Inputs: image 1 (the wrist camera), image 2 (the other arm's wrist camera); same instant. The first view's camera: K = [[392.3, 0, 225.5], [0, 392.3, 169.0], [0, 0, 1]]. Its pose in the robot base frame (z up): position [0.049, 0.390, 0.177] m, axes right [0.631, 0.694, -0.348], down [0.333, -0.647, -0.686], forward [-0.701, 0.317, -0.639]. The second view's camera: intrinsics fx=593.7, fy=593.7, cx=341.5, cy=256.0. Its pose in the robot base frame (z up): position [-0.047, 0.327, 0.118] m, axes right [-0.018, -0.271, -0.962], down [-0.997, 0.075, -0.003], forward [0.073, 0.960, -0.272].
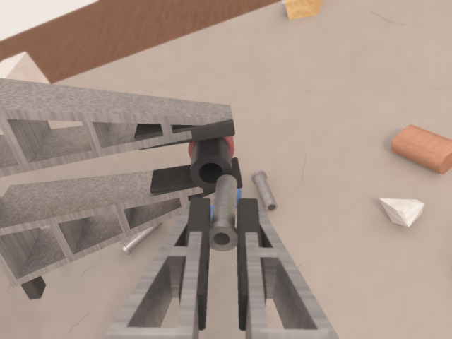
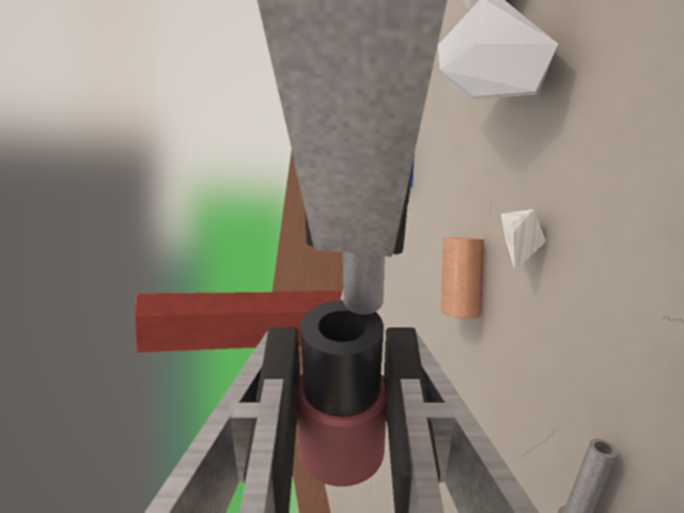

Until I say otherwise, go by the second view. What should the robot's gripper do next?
Tilt the grasped spacer's rear end 5° away from the camera, pivoting on its tip. Move the grasped spacer 3.8 mm left and 5.2 mm toward the camera. Then push it straight in.
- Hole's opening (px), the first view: (211, 173)
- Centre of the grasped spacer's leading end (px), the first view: (226, 183)
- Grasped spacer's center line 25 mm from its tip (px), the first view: (222, 230)
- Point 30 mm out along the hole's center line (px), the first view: (210, 230)
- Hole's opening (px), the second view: (342, 325)
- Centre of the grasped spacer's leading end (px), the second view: (363, 300)
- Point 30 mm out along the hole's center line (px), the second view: (342, 172)
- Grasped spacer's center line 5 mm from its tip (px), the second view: (363, 279)
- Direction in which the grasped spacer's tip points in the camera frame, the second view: [0.02, 0.78, 0.62]
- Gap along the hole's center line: 1.8 mm
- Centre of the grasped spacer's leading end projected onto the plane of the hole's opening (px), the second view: (363, 307)
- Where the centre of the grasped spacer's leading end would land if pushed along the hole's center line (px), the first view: (226, 180)
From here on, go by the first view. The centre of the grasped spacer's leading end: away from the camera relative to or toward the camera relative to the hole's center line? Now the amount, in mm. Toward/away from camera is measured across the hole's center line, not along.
Away, 3.3 mm
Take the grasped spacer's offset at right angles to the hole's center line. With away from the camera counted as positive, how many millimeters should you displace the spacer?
-3.3 mm
